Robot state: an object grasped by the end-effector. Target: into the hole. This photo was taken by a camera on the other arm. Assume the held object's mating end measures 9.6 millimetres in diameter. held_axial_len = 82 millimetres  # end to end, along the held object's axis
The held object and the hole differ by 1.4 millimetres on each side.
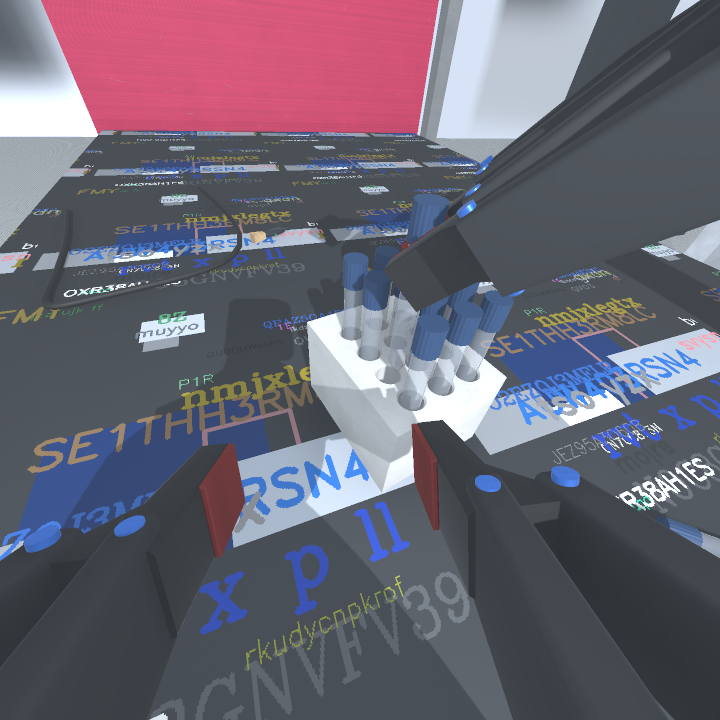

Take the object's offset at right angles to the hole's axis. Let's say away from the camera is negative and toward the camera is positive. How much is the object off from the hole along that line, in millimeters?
-2.3 mm
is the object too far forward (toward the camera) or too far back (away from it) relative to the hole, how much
too far back, 2.3 mm
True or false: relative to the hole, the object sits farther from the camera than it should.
True
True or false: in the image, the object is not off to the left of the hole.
True
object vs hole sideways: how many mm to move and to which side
3.0 mm, left
